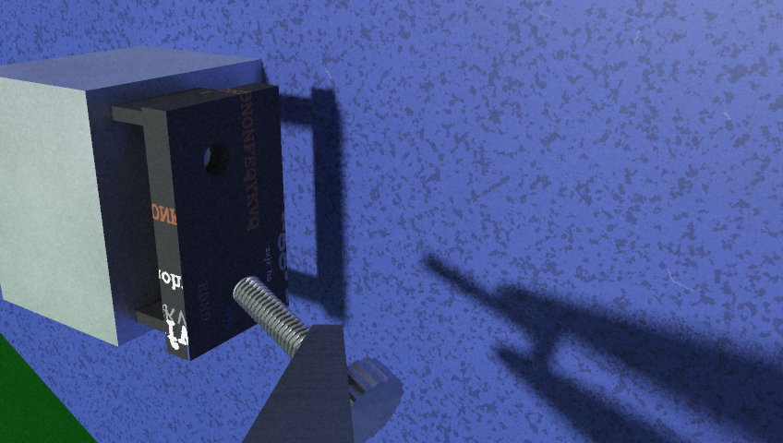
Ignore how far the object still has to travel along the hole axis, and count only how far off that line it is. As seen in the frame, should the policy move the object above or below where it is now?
Above
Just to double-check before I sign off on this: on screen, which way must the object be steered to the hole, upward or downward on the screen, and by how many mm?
Upward, 23.4 mm
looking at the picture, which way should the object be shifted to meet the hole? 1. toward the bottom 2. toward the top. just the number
2
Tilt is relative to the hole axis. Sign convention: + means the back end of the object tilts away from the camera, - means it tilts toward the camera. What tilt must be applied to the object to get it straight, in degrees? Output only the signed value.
+3
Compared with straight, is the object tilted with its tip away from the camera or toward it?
It's tilted with its tip away from the camera.
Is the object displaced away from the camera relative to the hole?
No
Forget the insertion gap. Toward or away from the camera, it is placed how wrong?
Too much toward the camera
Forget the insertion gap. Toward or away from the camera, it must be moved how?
Away from the camera
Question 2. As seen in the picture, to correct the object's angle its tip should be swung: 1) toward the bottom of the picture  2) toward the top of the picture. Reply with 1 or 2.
1
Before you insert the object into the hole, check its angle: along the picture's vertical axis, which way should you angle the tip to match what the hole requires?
Down
